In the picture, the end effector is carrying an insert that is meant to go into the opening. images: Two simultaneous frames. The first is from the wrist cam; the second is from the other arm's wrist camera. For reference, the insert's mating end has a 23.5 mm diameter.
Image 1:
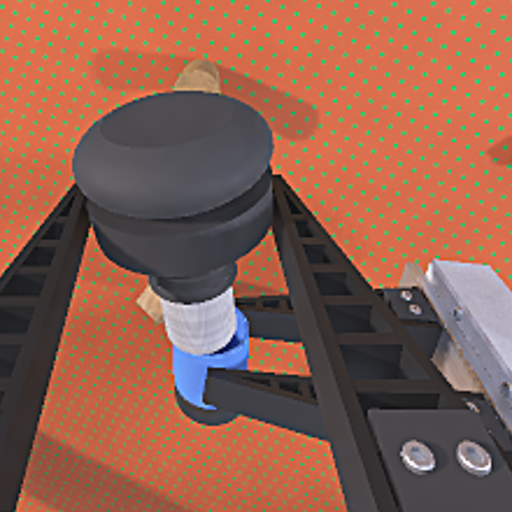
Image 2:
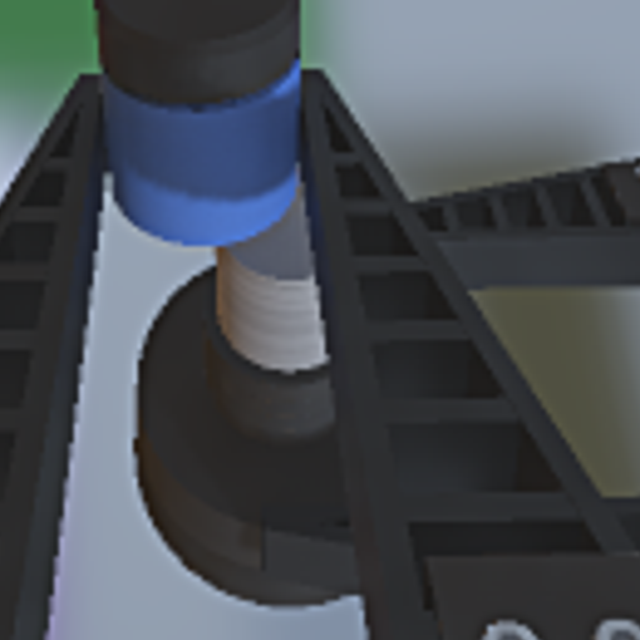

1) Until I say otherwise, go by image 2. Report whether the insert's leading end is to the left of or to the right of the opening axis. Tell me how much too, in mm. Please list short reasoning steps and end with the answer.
Tip at (288, 219), opening at (203, 177)
Gap along the axis ≈ 12.7 mm
Pushed straight in, it lands at (288, 158)
Its miss has a component of 85.2 px right
Scale that way ≈ 6.6 px/mm
Offset = 85.2 / 6.6 = 12.9 mm
Answer: 12.9 mm right
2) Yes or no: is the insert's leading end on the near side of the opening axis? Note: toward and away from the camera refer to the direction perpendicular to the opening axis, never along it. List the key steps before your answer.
Image 2: tip at (288, 219), opening at (203, 177)
Image 1: tip at (201, 326), opening at (210, 325)
Let g be the gap along the axis, d the offset away from image 2's camera, and s the offset to the right in image 2
s ≈ 12.9 mm
In image 2 it looks 7.0 mm out along the axis: 0.73 g - 0.68 d + 0.04 s = 7.0
In image 1 it looks -2.9 mm across the axis (right is positive): -1.0 d + 0.09 s = -2.9
Solving: g = 12.7 mm, d = 4.1 mm
Answer: No
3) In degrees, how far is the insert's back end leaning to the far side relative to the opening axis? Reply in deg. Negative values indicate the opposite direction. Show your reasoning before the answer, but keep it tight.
Tip at (288, 219)
50 mm back along its center line: (283, 392)
If it were straight, that would be at (284, 423)
The difference has a component of 29.6 px to the far side
At about 4.86 px/mm, that's 29.6 / 4.86 = 6.1 mm
Its back end leans asin(6.1 / 50) = 7° that way, so its tip points to the near side
Answer: +7
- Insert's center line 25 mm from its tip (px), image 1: (191, 266)
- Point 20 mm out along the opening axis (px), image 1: (210, 282)
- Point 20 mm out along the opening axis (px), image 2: (207, 272)
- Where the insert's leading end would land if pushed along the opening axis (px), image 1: (202, 355)
